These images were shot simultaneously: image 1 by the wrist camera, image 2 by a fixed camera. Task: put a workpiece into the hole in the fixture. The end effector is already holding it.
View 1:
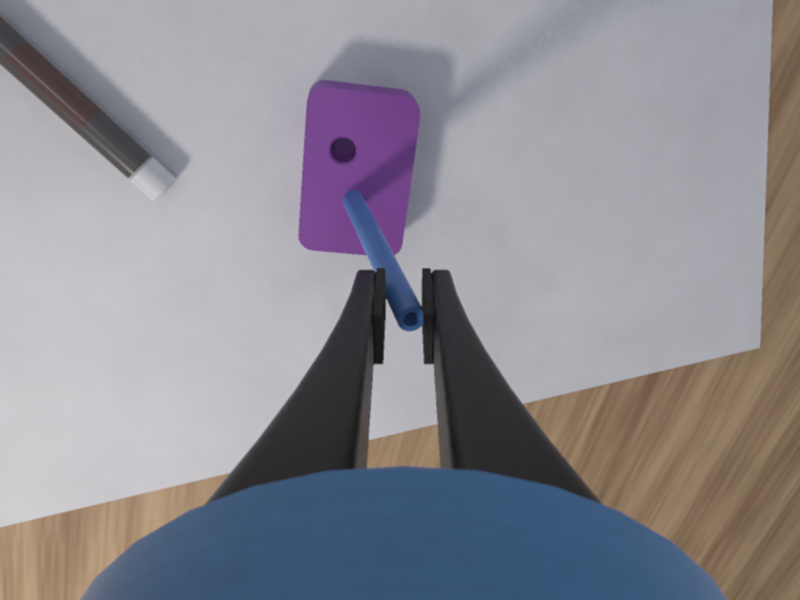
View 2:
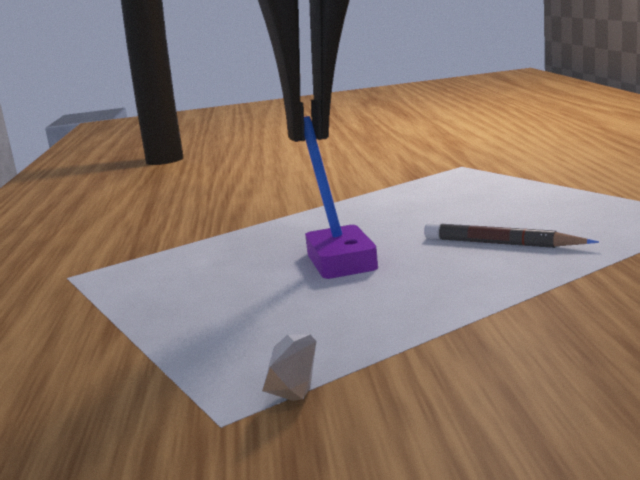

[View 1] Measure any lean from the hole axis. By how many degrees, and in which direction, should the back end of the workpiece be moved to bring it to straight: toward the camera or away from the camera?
2°, toward the camera

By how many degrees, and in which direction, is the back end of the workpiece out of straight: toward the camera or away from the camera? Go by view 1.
2°, away from the camera

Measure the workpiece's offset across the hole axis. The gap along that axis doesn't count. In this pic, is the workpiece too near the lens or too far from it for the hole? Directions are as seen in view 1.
Too far

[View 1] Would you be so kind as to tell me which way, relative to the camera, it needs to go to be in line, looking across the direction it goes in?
Toward the camera

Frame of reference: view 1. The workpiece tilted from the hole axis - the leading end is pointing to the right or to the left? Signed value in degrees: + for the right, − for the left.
-9

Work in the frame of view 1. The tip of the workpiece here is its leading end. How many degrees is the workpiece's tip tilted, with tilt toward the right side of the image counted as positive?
-9°

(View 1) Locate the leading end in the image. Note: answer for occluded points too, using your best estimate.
[353, 199]

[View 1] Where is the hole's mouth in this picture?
[343, 150]

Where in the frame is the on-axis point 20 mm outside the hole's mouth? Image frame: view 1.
[343, 165]

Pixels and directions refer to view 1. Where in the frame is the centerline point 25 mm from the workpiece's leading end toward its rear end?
[365, 225]

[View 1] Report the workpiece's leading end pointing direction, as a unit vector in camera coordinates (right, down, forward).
[-0.24, -0.48, 0.85]

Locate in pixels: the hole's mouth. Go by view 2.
[350, 242]

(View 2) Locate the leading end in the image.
[337, 235]

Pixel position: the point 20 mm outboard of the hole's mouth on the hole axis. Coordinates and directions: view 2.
[347, 215]

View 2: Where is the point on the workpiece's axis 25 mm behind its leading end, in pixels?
[328, 203]

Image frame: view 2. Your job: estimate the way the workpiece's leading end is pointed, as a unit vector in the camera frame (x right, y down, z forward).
[0.26, 0.91, 0.31]

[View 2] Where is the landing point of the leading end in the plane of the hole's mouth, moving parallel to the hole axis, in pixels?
[337, 236]

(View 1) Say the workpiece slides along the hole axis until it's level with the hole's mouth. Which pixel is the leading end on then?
[353, 199]

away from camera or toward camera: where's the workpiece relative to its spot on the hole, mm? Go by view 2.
away from camera, 16.3 mm

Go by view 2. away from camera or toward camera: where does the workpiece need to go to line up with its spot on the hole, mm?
toward camera, 16.3 mm

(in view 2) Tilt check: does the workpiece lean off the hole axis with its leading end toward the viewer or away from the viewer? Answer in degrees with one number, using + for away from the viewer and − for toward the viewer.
1
